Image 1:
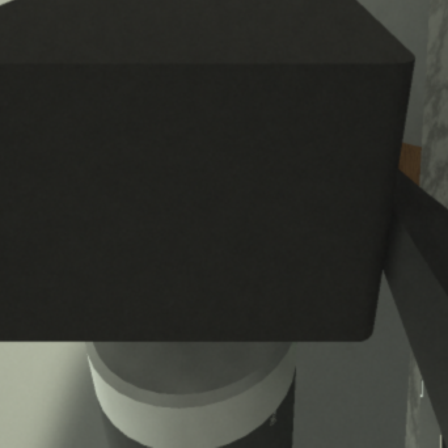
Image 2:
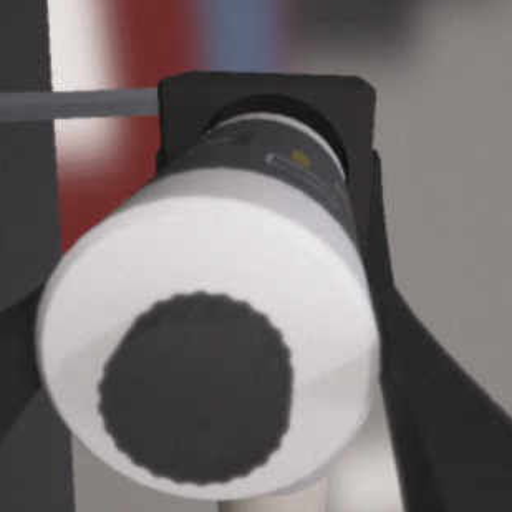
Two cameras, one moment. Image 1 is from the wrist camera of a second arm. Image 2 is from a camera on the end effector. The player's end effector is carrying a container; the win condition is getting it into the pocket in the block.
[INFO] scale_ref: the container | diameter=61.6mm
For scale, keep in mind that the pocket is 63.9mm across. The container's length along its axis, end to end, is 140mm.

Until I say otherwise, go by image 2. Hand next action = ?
Shift the container 0.9 mm to the right and 3.5 mm toward the top of the picture. Then push it straight in.
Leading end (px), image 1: [193, 303]
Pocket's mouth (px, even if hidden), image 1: [187, 234]
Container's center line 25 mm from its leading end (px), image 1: [198, 362]
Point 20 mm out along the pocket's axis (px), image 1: [191, 288]
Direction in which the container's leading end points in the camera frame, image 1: [-0.01, -0.90, -0.44]
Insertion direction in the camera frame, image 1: [0.00, -0.90, -0.44]
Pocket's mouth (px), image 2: [270, 176]
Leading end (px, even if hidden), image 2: [264, 198]
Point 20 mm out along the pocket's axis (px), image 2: [266, 187]
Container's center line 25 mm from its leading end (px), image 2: [258, 215]
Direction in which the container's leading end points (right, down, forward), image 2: [0.00, -0.38, 0.92]
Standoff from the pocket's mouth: 22.2 mm
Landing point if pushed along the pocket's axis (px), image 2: [268, 184]
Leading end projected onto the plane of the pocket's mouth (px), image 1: [188, 243]
